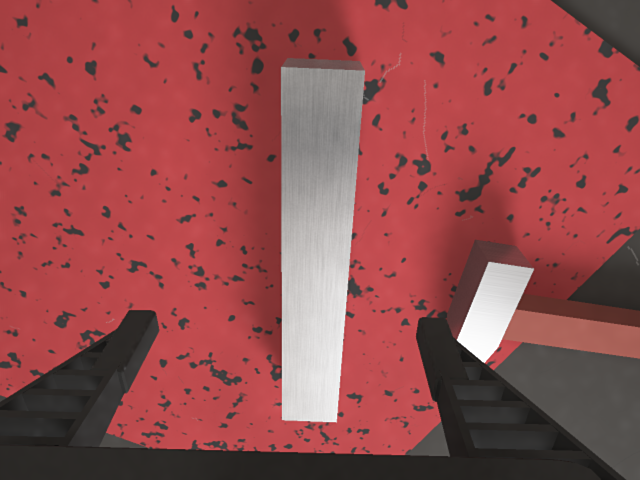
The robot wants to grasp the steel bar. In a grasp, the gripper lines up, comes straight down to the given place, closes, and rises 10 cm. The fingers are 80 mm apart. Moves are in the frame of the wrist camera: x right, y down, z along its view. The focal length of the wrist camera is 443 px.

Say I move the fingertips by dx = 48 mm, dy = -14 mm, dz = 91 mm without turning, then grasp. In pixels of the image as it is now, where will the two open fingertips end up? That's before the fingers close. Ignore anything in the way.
(315, 262) and (470, 266)

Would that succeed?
No

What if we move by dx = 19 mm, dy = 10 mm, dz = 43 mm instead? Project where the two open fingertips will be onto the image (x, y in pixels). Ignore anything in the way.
(242, 327) and (439, 332)

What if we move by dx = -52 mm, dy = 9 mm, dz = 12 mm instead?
(17, 341) and (254, 347)

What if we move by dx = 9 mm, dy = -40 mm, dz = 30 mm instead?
(210, 201) and (423, 206)
